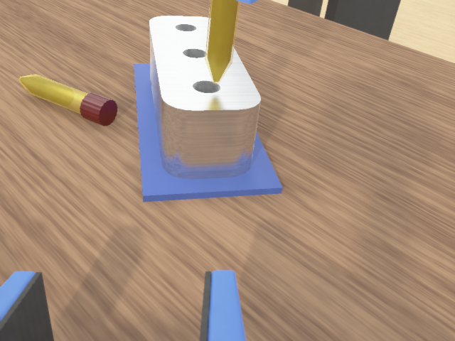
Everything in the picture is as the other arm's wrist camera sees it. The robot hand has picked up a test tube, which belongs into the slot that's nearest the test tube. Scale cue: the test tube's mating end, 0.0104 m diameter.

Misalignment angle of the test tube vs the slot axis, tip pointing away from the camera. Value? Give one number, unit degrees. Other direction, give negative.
+1

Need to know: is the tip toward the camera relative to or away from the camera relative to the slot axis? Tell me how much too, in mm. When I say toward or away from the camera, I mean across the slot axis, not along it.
toward, 2 mm

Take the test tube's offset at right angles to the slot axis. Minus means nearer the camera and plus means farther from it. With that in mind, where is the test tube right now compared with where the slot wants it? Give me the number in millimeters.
-2 mm

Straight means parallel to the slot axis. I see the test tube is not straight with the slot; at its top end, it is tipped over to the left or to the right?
It is tipped to the right.

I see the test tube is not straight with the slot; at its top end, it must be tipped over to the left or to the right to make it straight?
It must be tipped to the left.
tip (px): (216, 82)
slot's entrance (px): (206, 86)
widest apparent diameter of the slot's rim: 28 px
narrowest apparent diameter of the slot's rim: 12 px
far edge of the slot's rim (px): (207, 80)
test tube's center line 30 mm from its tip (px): (225, 4)
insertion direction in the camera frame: [-0.09, 0.80, 0.59]
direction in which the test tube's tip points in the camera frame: [-0.12, 0.79, 0.60]
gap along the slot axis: 3 mm
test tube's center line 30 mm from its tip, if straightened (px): (222, 3)
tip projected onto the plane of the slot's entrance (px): (215, 90)
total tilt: 2°
